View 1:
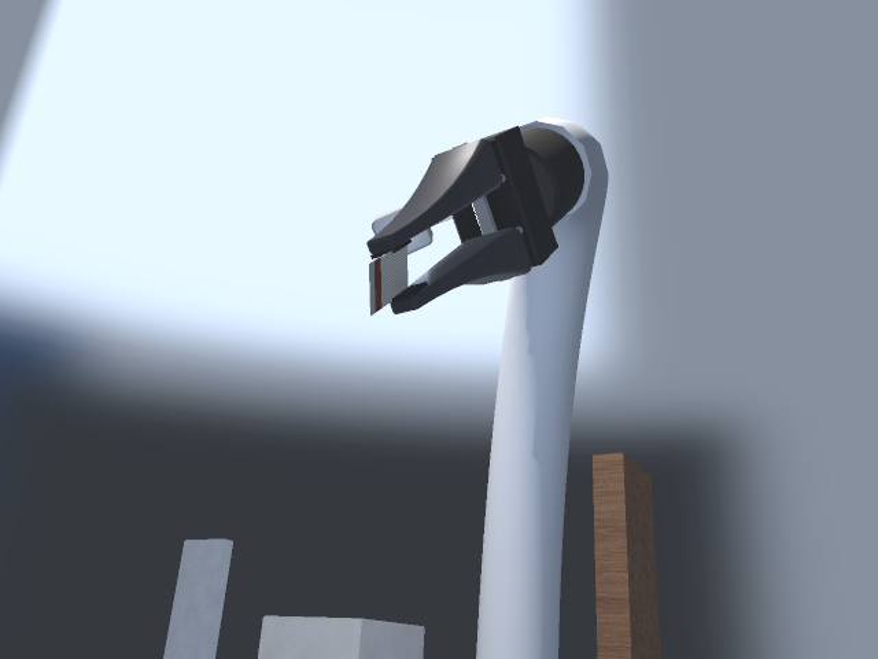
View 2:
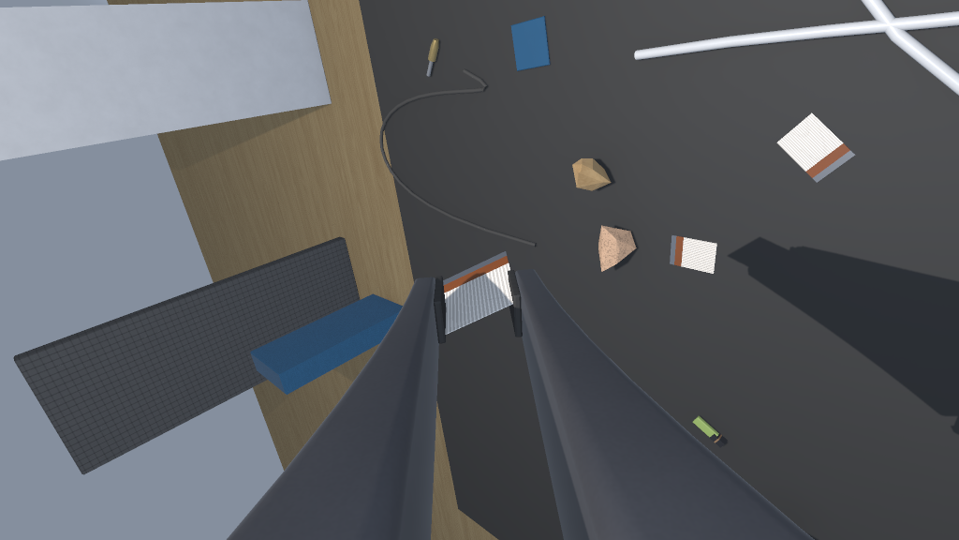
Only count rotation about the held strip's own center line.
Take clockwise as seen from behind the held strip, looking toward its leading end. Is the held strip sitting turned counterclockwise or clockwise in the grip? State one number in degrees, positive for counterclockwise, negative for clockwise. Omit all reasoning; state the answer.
23

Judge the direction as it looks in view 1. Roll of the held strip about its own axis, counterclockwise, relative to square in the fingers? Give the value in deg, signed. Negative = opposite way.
-23

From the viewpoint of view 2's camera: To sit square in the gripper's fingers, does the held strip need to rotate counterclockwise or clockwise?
Clockwise
